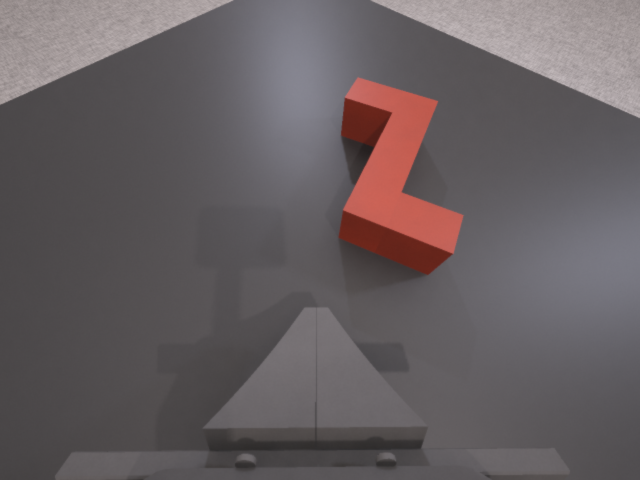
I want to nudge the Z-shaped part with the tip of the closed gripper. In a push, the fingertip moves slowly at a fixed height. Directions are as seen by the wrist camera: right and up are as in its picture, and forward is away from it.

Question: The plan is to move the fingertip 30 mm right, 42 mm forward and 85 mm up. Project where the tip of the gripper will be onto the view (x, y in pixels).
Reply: (364, 163)

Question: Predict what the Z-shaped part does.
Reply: It slides, and turns clockwise by about 10° (seen from above).

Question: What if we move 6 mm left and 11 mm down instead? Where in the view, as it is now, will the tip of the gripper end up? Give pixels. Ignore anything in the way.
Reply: (302, 338)

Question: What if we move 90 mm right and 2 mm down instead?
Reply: (504, 318)

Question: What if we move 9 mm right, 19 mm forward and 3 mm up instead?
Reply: (333, 298)

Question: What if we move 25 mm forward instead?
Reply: (316, 302)

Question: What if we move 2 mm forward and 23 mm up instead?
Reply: (316, 267)
